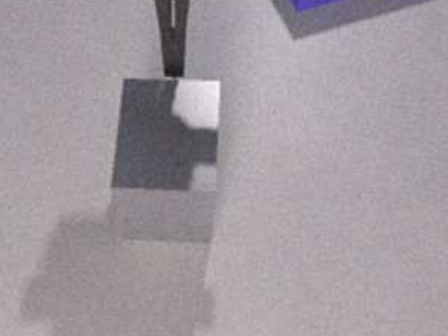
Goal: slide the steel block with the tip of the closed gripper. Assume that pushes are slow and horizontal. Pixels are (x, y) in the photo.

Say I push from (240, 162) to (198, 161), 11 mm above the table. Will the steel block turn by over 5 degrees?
Yes
